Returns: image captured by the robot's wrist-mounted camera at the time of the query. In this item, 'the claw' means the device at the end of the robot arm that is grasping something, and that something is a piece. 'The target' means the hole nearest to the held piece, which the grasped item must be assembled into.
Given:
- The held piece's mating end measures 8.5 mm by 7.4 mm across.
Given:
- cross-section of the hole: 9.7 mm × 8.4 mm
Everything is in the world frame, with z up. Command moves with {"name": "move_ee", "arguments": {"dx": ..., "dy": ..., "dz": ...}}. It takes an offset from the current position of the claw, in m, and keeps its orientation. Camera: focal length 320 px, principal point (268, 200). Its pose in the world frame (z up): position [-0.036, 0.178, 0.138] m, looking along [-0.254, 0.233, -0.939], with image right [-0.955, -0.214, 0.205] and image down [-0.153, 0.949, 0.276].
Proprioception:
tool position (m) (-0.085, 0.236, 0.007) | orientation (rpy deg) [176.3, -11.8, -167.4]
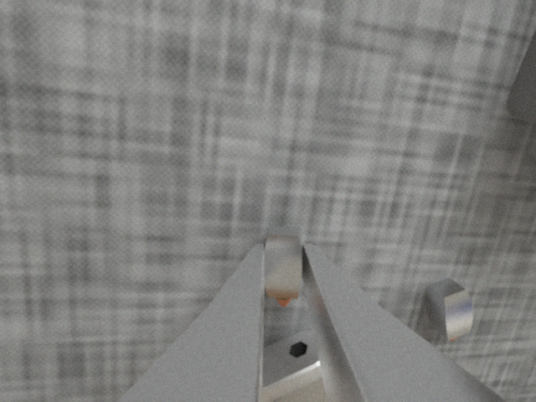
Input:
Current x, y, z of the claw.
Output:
(-0.085, 0.236, 0.007)

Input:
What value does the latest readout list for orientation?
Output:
[176.3, -11.8, -167.4]

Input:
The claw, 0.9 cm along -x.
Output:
{"name": "move_ee", "arguments": {"dx": -0.009, "dy": 0.000, "dz": 0.000}}
